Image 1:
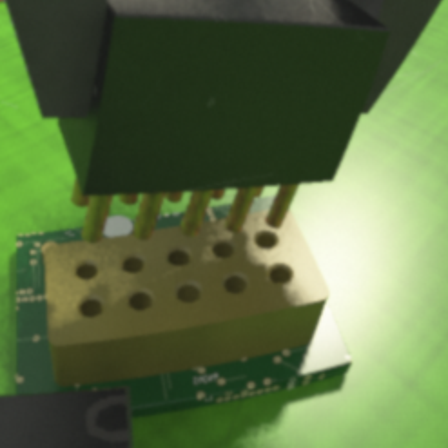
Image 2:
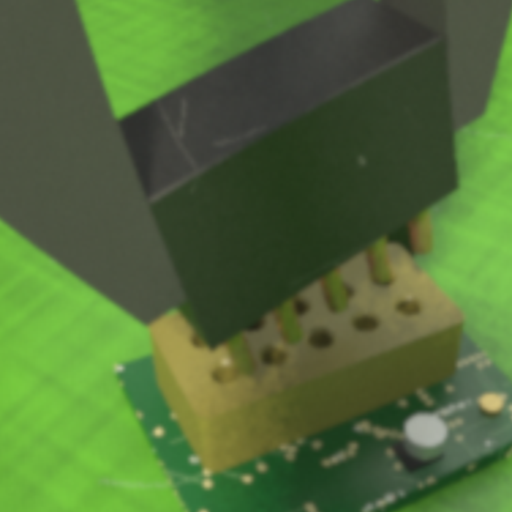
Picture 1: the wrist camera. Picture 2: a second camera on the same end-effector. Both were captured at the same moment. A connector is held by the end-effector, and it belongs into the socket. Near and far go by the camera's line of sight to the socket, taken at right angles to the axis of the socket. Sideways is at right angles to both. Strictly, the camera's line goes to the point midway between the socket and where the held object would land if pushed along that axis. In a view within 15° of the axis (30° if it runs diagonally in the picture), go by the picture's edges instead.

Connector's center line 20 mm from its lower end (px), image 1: (214,104)
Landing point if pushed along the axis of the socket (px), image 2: (321,338)
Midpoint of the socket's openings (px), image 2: (308,321)
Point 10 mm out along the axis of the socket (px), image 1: (186,230)
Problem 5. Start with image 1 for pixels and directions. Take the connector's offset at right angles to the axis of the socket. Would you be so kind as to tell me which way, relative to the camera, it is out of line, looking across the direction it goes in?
Away from the camera
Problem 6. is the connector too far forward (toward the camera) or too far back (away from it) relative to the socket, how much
too far back, 4.1 mm
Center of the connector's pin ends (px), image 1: (180,212)
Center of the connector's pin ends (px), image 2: (321,289)
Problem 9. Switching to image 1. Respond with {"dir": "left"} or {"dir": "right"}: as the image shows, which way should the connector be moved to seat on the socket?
{"dir": "right"}
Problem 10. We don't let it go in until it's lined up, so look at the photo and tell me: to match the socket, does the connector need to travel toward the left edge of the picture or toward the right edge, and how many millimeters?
Toward the right edge, 1.1 mm
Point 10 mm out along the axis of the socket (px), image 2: (308,271)
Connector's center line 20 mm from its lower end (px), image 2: (293,186)
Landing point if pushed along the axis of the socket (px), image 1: (178,254)
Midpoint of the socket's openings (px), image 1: (183,273)
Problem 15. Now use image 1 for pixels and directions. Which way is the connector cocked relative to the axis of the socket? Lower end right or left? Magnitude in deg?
13.3° left
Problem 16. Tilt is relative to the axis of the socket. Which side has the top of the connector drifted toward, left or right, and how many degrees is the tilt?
Right, 13.3°
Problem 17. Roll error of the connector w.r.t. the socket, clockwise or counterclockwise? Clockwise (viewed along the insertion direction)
Counterclockwise
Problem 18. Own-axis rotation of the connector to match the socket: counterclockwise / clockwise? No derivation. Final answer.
Clockwise
